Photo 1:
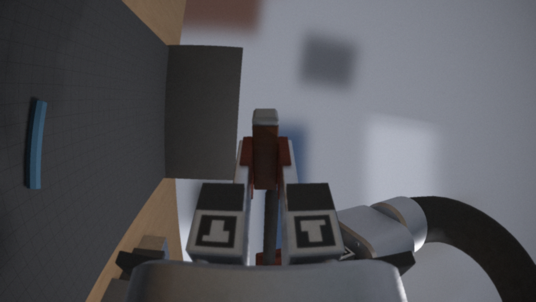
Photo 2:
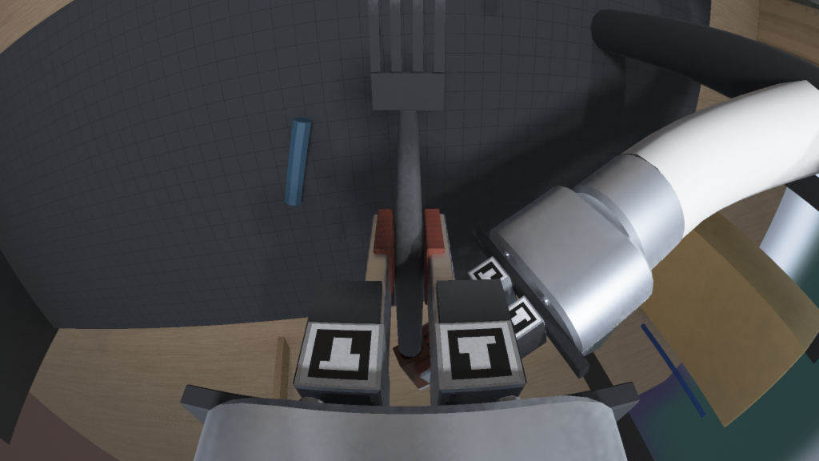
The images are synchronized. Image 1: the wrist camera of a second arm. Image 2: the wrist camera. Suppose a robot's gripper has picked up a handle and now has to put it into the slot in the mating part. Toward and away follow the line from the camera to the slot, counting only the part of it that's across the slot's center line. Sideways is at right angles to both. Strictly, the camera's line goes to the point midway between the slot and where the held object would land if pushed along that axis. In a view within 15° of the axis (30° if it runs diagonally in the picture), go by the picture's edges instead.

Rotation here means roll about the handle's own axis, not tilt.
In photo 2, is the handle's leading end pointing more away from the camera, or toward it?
Away
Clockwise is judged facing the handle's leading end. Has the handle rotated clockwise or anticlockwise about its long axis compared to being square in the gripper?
Anticlockwise
